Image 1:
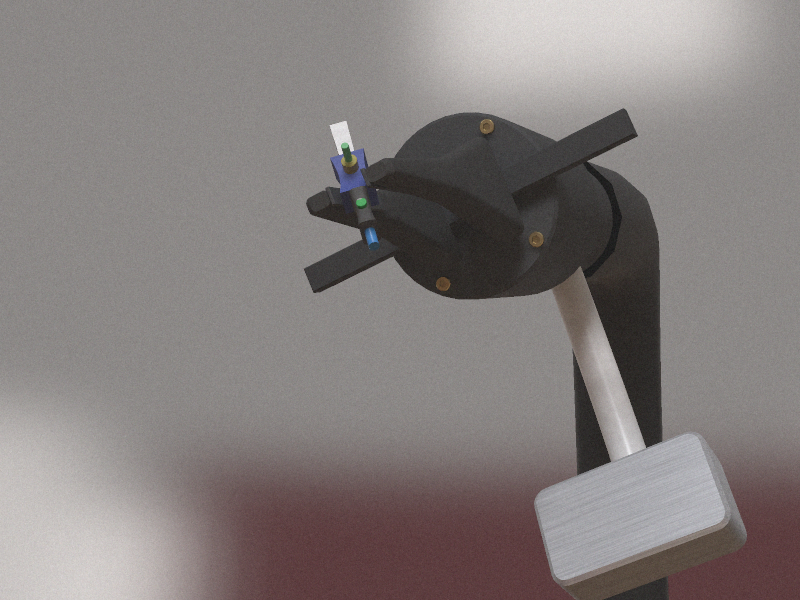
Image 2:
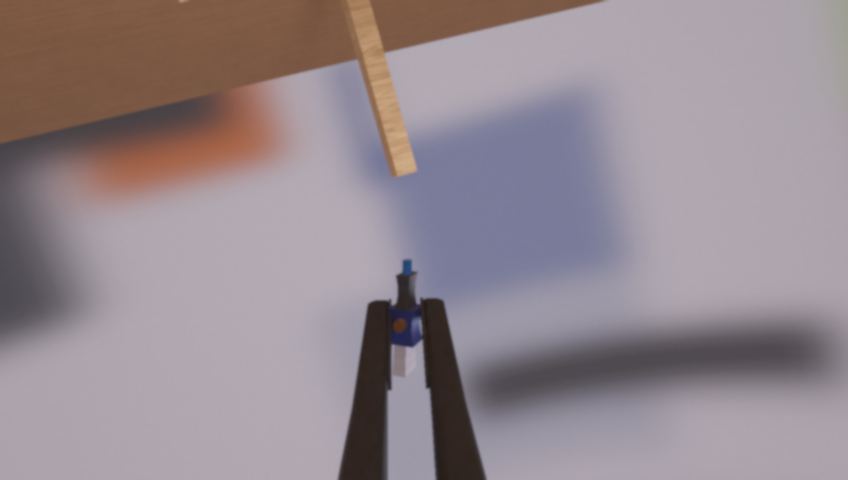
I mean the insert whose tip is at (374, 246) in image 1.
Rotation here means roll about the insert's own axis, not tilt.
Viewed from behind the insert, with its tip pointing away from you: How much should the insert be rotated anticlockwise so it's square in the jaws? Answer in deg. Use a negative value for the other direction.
-23
